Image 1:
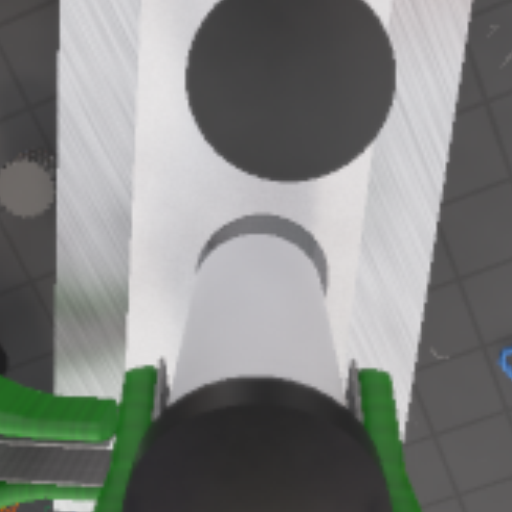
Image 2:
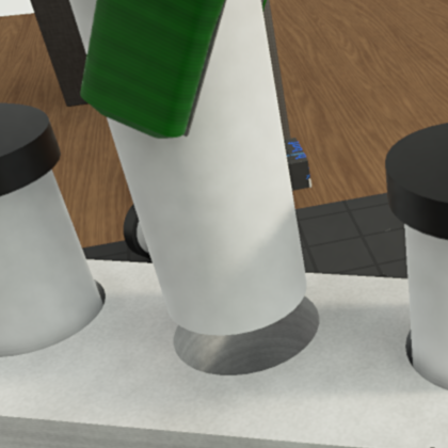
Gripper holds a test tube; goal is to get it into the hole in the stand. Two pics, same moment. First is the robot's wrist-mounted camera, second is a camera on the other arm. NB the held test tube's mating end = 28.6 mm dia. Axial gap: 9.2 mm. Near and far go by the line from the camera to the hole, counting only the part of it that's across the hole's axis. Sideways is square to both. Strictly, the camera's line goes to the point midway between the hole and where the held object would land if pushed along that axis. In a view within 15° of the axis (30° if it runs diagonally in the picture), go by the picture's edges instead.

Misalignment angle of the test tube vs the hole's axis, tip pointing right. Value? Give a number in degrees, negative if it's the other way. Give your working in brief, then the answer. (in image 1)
Tip at (257, 293)
50 mm back along its center line: (257, 412)
If it were straight, that would be at (257, 412)
The difference has a component of 0.0 px right
At about 6.28 px/mm, that's 0.0 / 6.28 = 0.0 mm
Its tail end leans asin(0.0 / 50) = 0° that way
So: 0
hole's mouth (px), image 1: (262, 277)
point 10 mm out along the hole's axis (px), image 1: (262, 293)
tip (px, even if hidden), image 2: (239, 295)
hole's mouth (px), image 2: (247, 327)
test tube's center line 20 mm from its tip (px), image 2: (219, 212)
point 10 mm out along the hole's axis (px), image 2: (238, 290)
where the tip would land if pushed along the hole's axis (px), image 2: (247, 330)
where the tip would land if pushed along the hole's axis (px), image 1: (257, 278)
